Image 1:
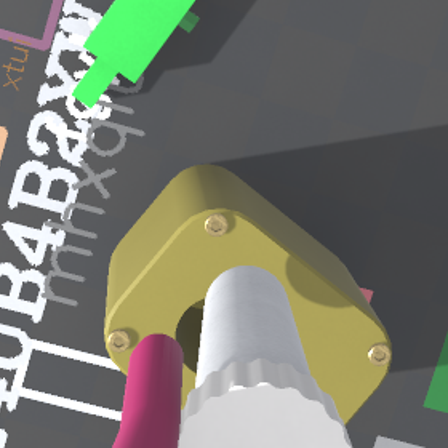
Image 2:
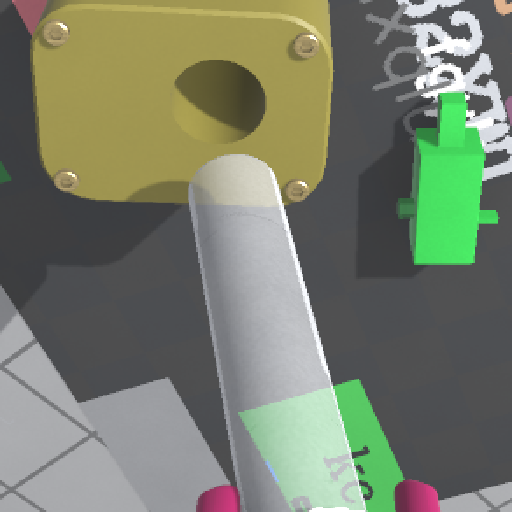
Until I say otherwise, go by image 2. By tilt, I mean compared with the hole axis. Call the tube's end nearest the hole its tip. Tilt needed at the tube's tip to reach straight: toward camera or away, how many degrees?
Away, 3.2°
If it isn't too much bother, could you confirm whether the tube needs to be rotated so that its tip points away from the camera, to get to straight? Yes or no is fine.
Yes
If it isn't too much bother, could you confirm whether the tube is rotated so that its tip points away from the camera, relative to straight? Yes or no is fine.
No
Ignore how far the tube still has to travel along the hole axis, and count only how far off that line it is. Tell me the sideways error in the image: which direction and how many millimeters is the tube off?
Right, 4 mm
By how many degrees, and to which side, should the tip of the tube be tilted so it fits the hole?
10.0° to the right
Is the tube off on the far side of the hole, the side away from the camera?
Yes
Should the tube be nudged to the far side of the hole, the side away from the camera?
No
